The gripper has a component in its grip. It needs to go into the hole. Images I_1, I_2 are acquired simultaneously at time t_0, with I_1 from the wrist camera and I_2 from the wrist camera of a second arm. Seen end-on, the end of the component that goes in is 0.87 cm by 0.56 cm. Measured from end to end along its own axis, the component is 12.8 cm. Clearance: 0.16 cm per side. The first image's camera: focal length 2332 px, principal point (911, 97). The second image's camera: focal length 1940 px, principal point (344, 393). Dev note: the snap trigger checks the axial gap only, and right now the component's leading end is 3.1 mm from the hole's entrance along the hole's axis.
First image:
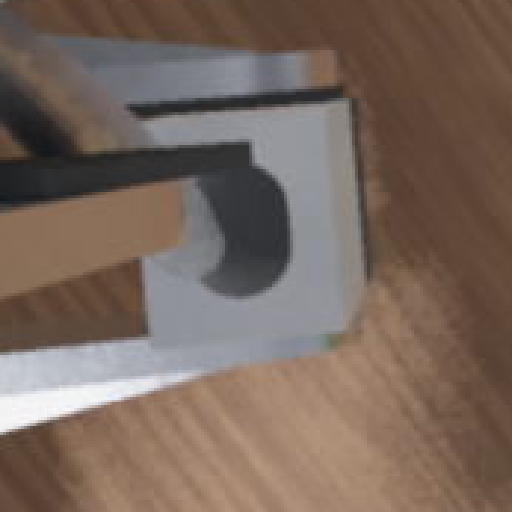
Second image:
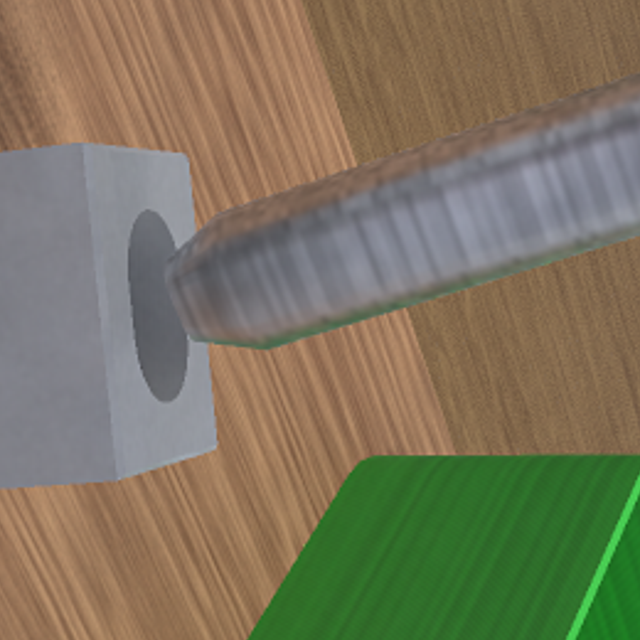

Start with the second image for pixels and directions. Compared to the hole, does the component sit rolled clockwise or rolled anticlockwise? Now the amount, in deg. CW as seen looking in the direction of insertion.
20° anticlockwise
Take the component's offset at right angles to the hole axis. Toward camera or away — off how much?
3.8 mm toward the camera.
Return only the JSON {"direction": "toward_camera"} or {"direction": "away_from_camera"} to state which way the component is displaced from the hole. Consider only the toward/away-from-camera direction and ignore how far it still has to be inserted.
{"direction": "toward_camera"}
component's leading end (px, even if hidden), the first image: (187, 234)
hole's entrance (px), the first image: (238, 229)
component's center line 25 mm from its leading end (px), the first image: (145, 195)
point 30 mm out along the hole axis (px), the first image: (196, 262)
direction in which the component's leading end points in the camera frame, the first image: [-0.17, 0.17, 0.97]
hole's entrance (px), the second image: (158, 306)
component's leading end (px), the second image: (182, 300)
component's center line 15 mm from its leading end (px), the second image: (417, 225)
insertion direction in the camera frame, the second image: [-0.96, 0.08, 0.28]
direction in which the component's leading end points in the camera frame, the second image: [-0.92, 0.27, 0.28]
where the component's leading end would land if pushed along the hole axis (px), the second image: (135, 305)
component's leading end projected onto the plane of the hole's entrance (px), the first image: (192, 232)
